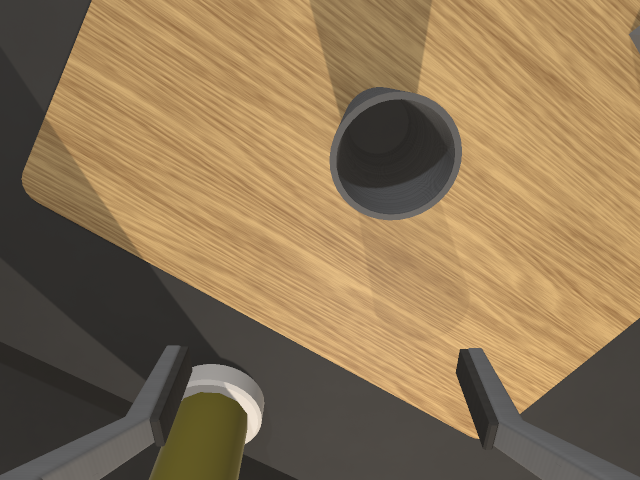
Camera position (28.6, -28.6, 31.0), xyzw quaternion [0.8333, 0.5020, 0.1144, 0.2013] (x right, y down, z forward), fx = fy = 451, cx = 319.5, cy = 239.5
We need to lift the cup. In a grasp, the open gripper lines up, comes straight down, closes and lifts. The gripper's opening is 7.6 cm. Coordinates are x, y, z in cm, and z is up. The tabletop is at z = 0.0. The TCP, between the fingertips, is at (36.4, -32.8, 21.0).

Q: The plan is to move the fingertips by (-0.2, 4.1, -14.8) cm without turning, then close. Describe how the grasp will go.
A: It's held firmly, and lifts cleanly.
